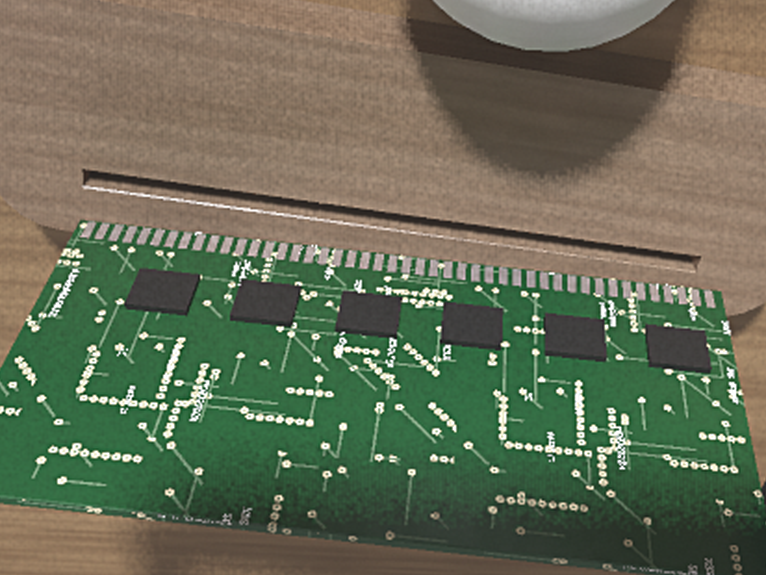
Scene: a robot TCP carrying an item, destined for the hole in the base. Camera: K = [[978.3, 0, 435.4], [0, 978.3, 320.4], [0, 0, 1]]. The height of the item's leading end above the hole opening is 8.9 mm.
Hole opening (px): (402, 223)
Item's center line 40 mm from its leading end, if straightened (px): (394, 467)
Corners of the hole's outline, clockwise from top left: (90, 171), (694, 256), (688, 270), (91, 187)
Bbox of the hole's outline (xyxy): [90, 171, 694, 270]
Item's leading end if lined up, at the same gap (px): (401, 257)
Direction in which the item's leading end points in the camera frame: [0.07, -0.69, 0.72]
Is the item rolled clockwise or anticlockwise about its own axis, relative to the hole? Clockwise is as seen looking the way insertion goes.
Anticlockwise
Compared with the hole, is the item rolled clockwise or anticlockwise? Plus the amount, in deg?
Anticlockwise, 5°
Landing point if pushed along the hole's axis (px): (402, 224)
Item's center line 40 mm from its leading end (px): (367, 480)
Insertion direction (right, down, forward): [-0.01, -0.65, 0.76]
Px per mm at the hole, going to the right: 6.5
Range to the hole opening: 15.1 cm
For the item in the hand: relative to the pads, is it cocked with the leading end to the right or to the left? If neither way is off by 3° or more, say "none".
Right
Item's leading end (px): (401, 258)
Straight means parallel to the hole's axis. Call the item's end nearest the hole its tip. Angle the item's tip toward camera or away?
away
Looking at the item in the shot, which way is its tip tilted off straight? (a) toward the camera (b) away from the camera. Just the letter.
a
